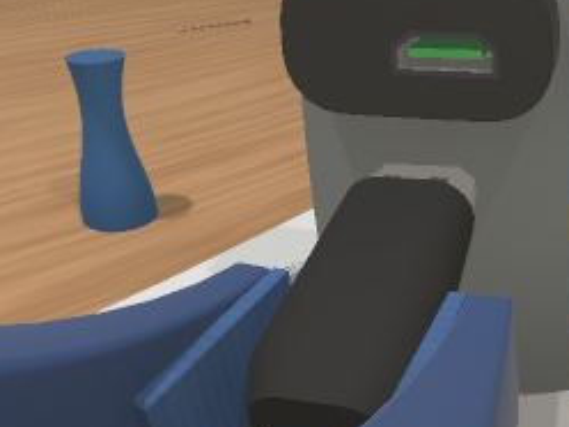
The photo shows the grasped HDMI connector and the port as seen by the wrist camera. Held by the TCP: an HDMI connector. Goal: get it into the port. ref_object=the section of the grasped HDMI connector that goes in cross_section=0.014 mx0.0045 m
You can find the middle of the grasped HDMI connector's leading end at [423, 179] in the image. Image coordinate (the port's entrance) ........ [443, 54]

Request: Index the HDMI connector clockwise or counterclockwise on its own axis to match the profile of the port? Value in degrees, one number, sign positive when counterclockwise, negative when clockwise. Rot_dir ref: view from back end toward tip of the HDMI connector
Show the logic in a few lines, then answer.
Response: Across its tip, its midline runs from [372, 176] to [475, 181]
Matched to the port, that would run from [372, 176] to [475, 181]
So it's rolled about 0°
Answer: 0
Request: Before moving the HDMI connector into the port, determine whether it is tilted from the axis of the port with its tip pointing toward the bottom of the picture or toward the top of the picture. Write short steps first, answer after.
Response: Tip at [423, 179]
30 mm back along its center line: [367, 313]
If it were straight, that would be at [348, 293]
The difference has a component of 18.4 px toward the bottom of the picture
At about 8.53 px/mm, that's 18.4 / 8.53 = 2.2 mm
Its back end leans asin(2.2 / 30) = 4° that way, so its tip points toward the top of the picture
Answer: Up
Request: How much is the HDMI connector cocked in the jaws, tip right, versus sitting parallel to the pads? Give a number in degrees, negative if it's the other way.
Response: -5
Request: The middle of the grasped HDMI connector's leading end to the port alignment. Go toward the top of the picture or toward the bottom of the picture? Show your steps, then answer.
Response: Tip at [423, 179], port at [443, 54]
Gap along the axis ≈ 14.4 mm
Pushed straight in, it lands at [447, 142]
Its miss has a component of 88.1 px toward the bottom of the picture
Scale that way ≈ 6.46 px/mm
Offset = 88.1 / 6.46 = 13.6 mm
Answer: Up
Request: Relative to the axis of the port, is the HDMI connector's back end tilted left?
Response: No
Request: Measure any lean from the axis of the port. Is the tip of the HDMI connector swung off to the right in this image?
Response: No.
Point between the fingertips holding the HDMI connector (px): [373, 330]
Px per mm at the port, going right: 6.6
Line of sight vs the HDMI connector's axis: 30°
